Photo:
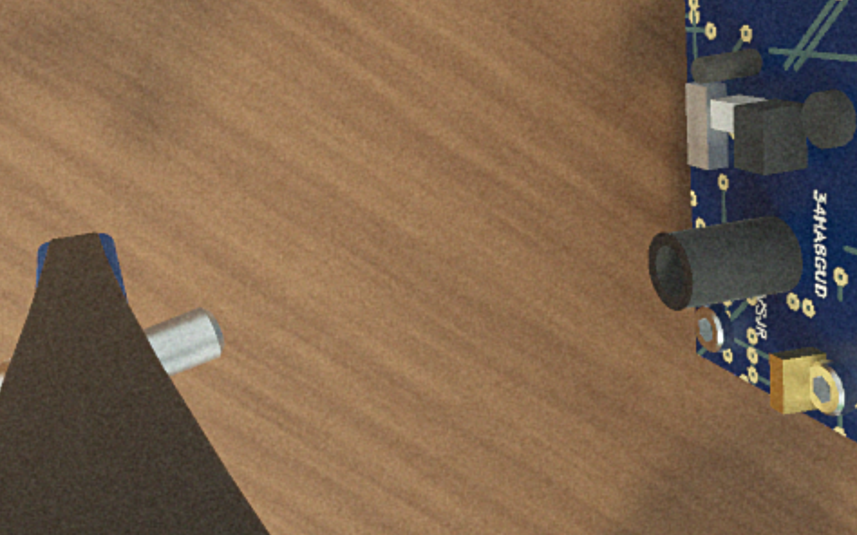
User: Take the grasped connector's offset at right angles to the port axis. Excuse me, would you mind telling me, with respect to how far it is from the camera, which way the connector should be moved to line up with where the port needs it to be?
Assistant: Farther from the camera

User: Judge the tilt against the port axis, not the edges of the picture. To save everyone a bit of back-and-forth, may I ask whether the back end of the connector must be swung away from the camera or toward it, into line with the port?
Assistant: Away

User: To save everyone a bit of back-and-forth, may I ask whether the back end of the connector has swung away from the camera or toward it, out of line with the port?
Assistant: Toward

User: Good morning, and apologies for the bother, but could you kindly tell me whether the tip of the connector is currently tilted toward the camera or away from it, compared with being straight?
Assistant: Away

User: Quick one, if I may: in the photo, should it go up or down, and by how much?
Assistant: Down, 1.8 mm

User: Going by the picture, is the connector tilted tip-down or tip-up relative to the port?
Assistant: tip-up

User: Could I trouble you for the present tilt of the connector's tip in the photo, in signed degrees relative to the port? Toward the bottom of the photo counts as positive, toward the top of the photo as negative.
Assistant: -12°

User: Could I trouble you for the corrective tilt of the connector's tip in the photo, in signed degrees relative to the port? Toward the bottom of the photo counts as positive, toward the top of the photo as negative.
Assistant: +12°
